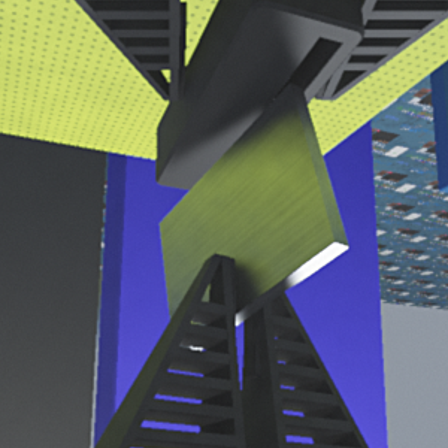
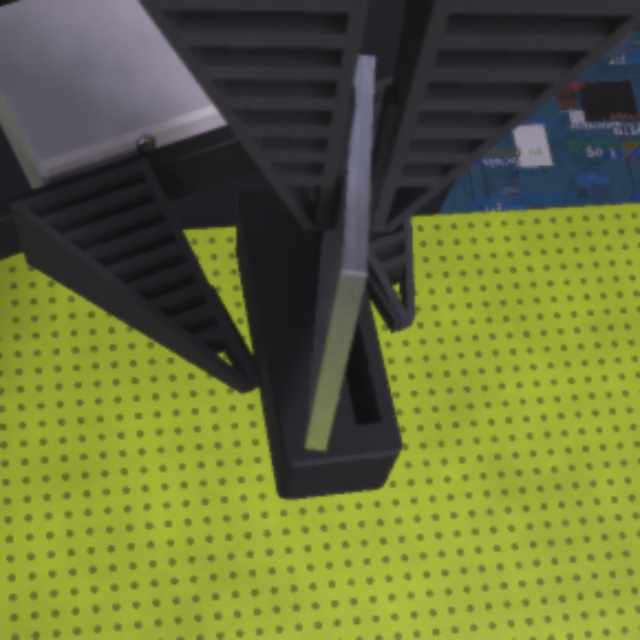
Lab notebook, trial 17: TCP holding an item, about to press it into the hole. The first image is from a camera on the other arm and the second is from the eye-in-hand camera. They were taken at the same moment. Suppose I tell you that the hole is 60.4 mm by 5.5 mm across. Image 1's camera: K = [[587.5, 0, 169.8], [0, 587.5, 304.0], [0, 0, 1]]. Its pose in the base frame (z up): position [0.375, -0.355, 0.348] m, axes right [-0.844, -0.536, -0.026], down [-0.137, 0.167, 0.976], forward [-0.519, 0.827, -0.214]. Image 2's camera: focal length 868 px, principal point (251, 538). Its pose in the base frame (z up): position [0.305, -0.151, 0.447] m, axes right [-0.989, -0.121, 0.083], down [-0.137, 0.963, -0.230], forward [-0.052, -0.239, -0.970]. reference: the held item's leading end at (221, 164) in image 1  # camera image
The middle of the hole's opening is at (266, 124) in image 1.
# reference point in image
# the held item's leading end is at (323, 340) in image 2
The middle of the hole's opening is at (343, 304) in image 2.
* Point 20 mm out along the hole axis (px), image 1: (270, 193)
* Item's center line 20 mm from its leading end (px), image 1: (232, 224)
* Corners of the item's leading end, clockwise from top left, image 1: (290, 81), (303, 88), (170, 226), (159, 222)
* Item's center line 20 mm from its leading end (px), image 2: (337, 267)
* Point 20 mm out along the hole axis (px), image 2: (357, 246)
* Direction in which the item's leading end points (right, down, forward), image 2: [-0.07, 0.51, 0.86]
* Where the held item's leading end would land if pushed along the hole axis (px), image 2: (319, 354)
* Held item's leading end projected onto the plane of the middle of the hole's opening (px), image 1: (221, 145)
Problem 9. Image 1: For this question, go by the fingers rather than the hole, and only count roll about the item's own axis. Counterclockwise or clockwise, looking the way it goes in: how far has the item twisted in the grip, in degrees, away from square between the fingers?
clockwise, 6 degrees
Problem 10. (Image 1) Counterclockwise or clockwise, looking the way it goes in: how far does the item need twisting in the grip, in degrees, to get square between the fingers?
counterclockwise, 6 degrees
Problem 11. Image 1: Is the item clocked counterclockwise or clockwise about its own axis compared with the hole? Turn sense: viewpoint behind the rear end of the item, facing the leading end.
Clockwise
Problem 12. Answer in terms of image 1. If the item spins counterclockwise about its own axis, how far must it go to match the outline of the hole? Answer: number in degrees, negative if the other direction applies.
15
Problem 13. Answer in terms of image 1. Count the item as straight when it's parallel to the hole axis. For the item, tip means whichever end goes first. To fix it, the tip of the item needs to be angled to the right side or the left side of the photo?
It needs to be angled to the right side.
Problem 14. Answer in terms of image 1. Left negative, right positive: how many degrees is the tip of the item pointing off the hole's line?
-7°
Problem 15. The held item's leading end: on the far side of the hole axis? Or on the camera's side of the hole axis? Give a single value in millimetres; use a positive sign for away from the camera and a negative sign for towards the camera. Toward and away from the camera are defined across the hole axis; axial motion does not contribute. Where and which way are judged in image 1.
7.8
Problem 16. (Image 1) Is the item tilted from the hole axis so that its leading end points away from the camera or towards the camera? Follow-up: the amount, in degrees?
8 deg away
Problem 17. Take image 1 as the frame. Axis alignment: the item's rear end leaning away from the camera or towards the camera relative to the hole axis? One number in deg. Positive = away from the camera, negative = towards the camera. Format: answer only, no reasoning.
-8
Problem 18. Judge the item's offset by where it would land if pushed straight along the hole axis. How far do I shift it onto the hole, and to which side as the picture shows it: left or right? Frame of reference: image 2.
2.5 mm to the right
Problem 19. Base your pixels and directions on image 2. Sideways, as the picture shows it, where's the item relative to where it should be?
Too far left
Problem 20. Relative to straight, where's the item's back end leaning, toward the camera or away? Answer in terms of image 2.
It's leaning away from the camera.
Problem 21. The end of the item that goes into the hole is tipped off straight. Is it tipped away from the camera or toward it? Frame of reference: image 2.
toward
